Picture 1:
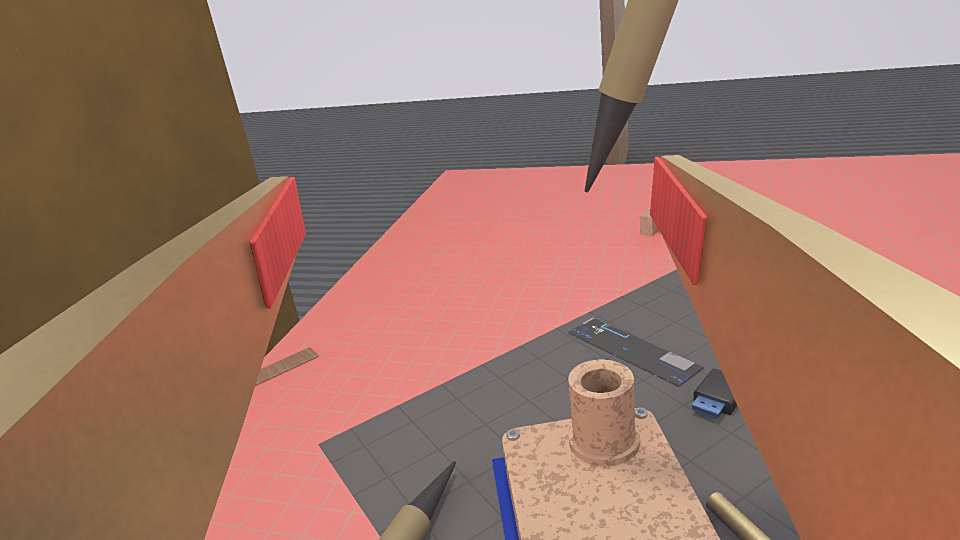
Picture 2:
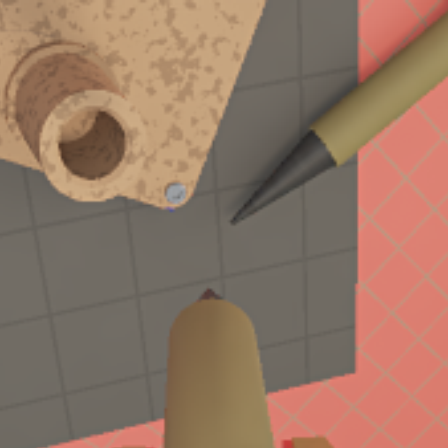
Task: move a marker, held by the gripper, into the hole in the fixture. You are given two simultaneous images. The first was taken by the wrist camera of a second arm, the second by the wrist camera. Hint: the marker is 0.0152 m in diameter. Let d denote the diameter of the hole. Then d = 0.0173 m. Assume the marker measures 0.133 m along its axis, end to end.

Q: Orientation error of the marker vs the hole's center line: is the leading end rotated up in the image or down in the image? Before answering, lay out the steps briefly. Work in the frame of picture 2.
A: Leading end at (209, 292)
50 mm back along its center line: (213, 365)
If it were straight, that would be at (301, 416)
The difference has a component of 56.4 px up in the image
At about 5.23 px/mm, that's 56.4 / 5.23 = 10.8 mm
Its tail end leans asin(10.8 / 50) = 12° that way, so its leading end points down in the image
Final answer: down
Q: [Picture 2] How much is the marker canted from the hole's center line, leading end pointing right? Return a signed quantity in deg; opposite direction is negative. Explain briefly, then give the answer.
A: Leading end at (209, 292)
50 mm back along its center line: (213, 365)
If it were straight, that would be at (301, 416)
The difference has a component of 82.9 px left
At about 5.67 px/mm, that's 82.9 / 5.67 = 14.6 mm
Its tail end leans asin(14.6 / 50) = 17° that way, so its leading end points right
Final answer: 17
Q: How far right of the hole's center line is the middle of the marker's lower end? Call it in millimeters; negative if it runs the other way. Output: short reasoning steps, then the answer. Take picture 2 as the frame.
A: Leading end at (209, 292), hole at (94, 147)
Gap along the axis ≈ 85.2 mm
Pushed straight in, it lands at (101, 146)
Its miss has a component of 7.6 px right
Scale that way ≈ 3.92 px/mm
Offset = 7.6 / 3.92 = 1.9 mm
Final answer: 1.9
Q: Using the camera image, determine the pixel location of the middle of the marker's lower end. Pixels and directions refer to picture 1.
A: (586, 191)
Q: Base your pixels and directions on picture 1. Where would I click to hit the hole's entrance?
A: (600, 378)
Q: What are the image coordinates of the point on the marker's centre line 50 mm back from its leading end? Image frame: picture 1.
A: (633, 56)
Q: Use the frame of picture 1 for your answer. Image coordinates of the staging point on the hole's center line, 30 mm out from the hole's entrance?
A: (597, 318)
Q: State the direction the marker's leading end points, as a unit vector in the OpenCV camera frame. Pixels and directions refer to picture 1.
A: [-0.24, 0.85, 0.46]
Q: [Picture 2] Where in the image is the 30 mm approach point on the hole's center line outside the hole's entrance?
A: (126, 191)
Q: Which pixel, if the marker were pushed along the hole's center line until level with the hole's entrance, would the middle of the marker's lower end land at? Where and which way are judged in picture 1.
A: (597, 380)
